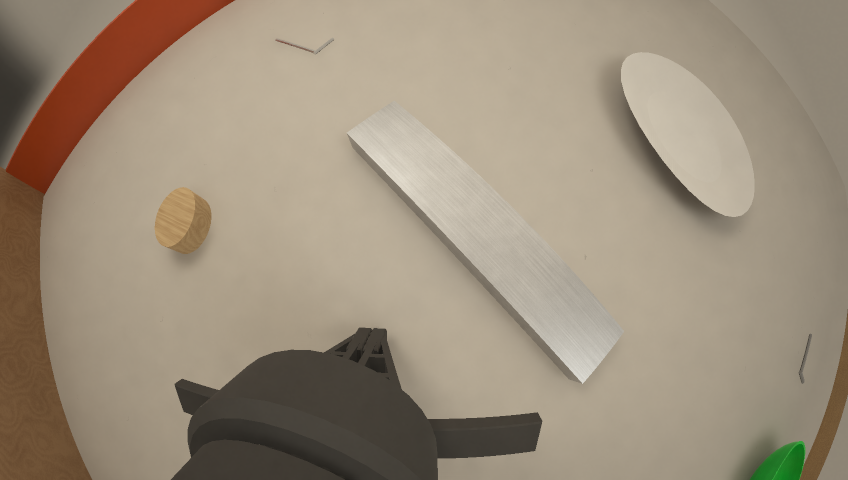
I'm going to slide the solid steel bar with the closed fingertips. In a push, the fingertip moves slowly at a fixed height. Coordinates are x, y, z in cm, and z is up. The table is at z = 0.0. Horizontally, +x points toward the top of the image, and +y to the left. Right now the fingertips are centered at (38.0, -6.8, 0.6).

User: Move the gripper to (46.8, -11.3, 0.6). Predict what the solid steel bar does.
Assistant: It slides, and turns clockwise by about 20° (seen from above).

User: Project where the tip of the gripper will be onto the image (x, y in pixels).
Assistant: (452, 192)

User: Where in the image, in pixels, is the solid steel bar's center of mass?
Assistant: (482, 230)

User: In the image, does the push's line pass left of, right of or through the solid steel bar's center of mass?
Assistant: Left of it

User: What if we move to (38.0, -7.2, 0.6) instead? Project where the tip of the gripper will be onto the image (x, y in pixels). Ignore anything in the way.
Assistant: (381, 340)

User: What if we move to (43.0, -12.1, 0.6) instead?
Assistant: (467, 252)

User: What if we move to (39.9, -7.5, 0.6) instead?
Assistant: (386, 305)
